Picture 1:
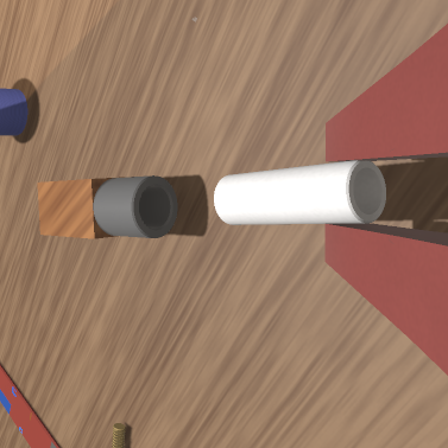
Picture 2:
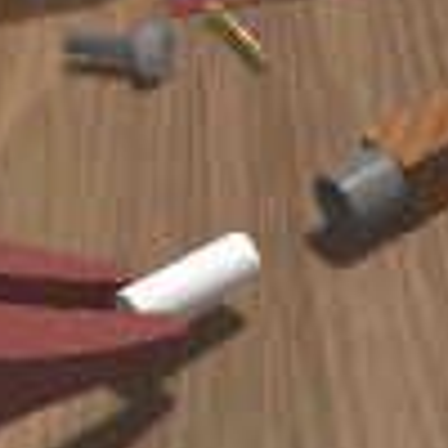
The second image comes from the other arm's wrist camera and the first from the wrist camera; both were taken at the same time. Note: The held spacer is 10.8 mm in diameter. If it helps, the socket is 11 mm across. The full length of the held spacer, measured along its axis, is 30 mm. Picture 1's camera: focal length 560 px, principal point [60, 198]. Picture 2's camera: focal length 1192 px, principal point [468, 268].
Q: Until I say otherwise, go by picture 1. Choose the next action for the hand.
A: Tilt the held spacer's rear end 2 degrees down in the image and 5 degrees away from the camera, pivoting on its tip. Shift the held spacer 2 mm down in the image and 3 mm away from the camera. Then guide it straight in.
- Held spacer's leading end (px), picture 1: [232, 199]
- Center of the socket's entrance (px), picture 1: [156, 207]
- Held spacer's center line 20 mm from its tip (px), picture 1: [314, 194]
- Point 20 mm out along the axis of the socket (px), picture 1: [217, 207]
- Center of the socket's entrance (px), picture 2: [334, 206]
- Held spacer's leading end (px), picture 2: [245, 254]
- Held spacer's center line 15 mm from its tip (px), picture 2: [189, 283]
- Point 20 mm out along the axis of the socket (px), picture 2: [266, 246]
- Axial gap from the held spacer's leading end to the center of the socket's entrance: 27 mm
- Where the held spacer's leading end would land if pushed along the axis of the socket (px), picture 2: [339, 200]
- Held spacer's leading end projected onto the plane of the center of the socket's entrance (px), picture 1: [146, 200]
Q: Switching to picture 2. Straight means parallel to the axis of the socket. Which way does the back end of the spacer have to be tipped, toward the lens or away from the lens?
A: Away from the lens
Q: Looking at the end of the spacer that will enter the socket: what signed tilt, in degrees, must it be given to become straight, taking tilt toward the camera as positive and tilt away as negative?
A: 5°
